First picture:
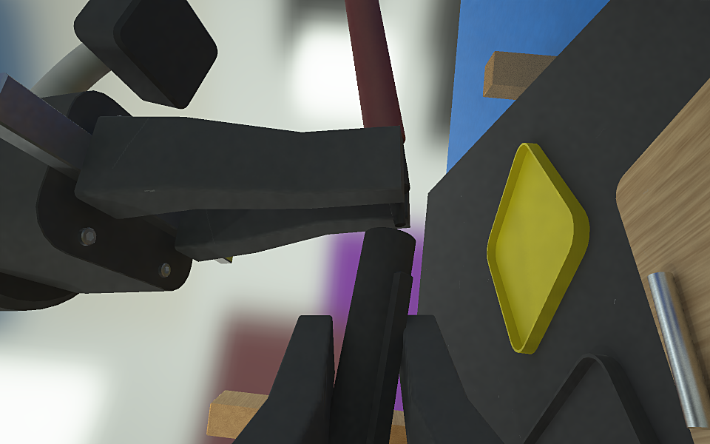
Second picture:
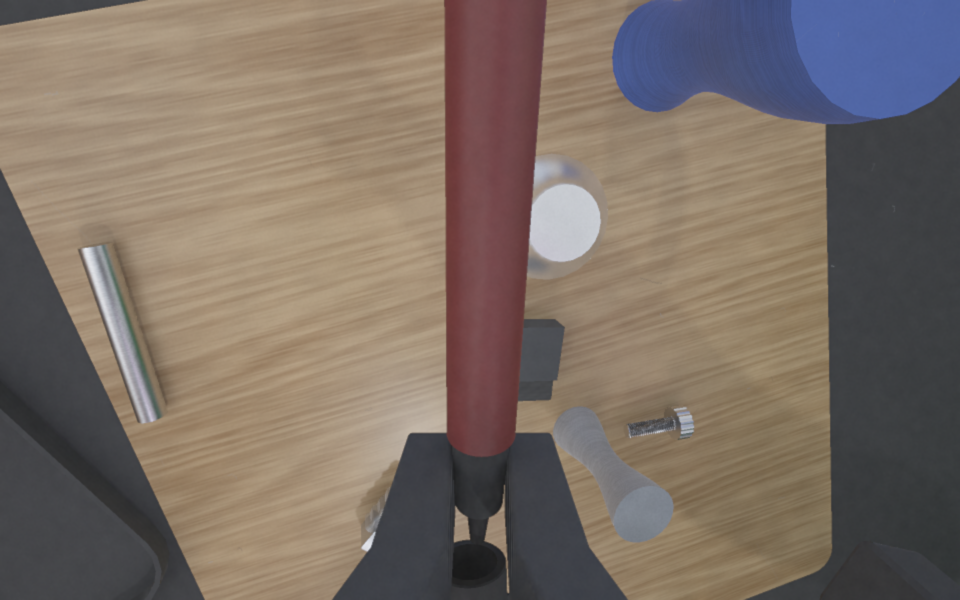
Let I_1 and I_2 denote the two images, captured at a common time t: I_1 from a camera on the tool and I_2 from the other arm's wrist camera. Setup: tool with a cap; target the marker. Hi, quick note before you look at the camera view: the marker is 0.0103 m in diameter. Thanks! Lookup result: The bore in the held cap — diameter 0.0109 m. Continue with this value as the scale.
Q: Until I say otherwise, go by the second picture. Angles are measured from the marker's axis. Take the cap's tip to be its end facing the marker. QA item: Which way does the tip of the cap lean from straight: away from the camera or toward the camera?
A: The tip leans 18° away from the camera.

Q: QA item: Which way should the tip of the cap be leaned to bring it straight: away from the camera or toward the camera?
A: The tip should be leaned 18° toward the camera.

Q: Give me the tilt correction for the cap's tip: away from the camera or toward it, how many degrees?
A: Toward the camera, 18°

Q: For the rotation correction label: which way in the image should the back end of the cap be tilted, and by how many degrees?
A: Left, 3°

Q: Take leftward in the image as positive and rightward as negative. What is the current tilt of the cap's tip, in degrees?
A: 3°

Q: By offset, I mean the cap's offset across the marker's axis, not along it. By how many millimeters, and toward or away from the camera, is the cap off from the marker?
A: 3.5 mm toward the camera.

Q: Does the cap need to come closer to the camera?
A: No.

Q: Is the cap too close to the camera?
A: Yes.

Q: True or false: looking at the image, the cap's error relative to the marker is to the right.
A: False
